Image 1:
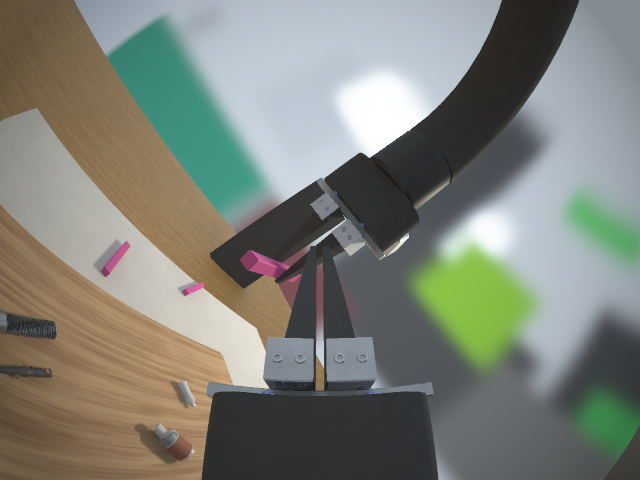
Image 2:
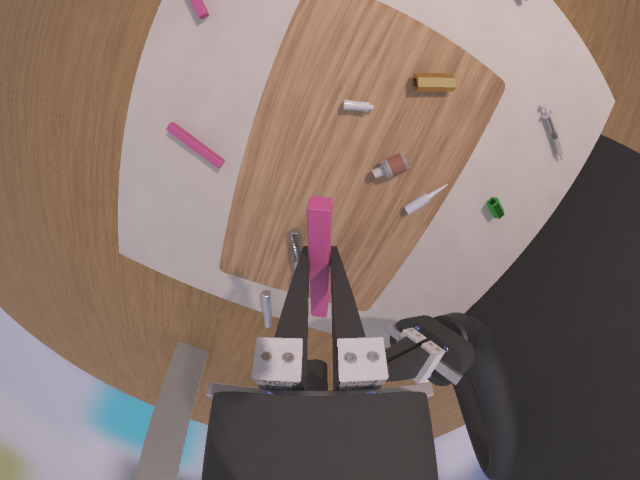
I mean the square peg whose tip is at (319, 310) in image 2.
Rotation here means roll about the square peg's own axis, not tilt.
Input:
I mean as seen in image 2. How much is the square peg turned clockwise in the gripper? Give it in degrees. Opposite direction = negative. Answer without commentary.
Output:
9.1
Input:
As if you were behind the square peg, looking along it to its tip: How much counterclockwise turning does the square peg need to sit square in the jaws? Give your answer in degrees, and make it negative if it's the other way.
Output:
9.1
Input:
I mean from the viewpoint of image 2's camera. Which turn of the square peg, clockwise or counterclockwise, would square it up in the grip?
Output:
counterclockwise
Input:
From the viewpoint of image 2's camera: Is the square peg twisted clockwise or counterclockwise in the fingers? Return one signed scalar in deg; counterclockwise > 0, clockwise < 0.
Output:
-9.1
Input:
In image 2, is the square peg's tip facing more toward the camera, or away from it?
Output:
away
